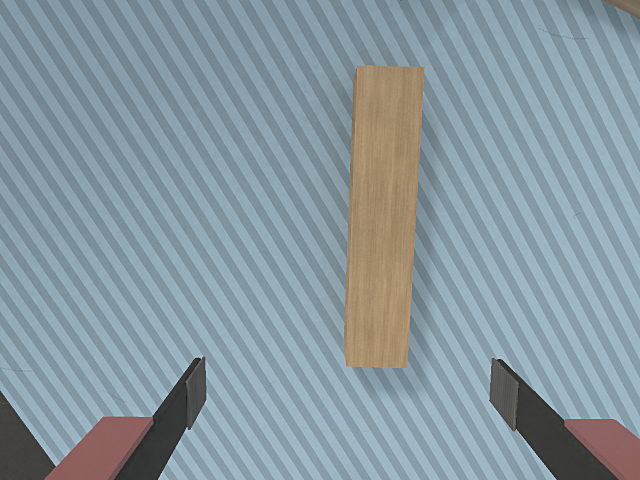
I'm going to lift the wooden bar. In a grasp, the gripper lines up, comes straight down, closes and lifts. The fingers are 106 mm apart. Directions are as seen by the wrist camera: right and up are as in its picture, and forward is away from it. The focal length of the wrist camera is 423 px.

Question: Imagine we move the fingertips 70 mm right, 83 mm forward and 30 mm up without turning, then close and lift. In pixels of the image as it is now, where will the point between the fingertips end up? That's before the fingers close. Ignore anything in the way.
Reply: (460, 278)

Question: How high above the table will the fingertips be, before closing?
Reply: 18 mm

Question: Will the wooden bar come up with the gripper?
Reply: No.

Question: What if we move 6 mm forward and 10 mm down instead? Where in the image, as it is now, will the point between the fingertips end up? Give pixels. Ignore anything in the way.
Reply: (346, 399)

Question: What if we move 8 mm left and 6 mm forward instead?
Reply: (325, 373)
